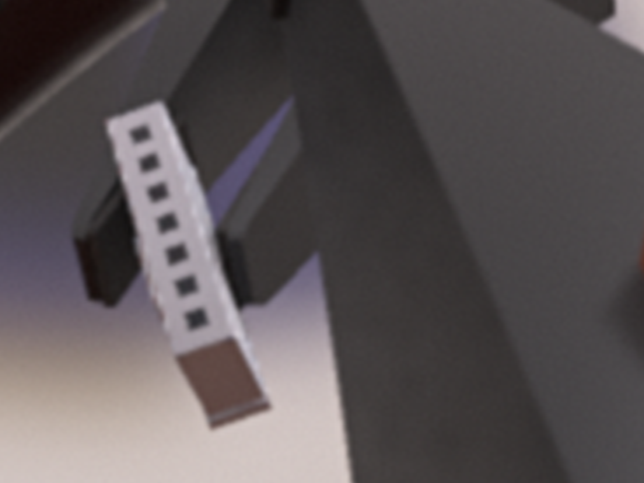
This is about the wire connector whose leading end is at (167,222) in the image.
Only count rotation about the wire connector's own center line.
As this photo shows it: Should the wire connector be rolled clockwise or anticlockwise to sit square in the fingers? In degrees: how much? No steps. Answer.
26 deg clockwise

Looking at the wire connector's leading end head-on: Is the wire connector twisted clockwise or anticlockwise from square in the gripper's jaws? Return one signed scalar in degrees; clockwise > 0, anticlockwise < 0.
-26

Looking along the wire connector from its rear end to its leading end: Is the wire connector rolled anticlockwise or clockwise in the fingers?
Clockwise
